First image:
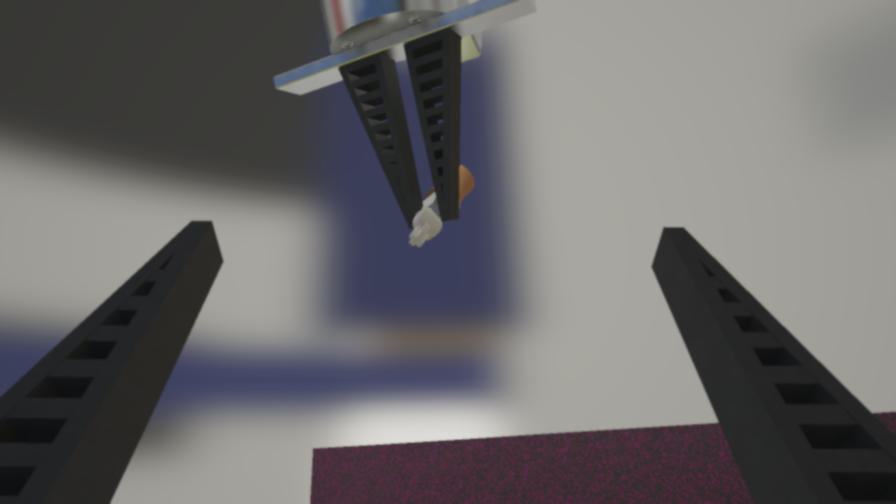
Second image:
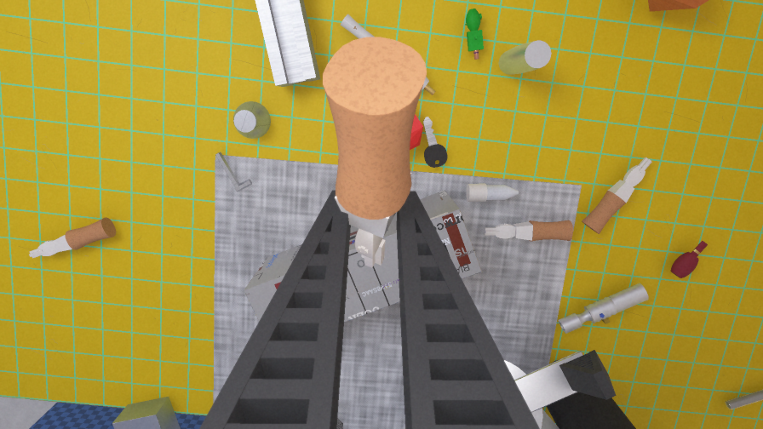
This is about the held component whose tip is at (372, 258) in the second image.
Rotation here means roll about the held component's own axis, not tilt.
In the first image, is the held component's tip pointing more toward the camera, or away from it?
toward
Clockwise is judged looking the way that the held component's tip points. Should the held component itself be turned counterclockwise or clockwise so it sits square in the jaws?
counterclockwise
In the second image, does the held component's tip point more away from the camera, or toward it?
away
